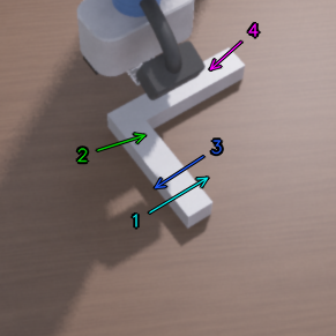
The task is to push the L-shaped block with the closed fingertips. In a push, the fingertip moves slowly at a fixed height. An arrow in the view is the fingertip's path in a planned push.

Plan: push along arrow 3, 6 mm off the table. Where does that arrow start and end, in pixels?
From [203, 156] to [155, 187]

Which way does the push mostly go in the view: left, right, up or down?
left

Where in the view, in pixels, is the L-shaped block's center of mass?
[172, 127]

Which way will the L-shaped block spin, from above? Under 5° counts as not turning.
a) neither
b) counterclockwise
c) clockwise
c
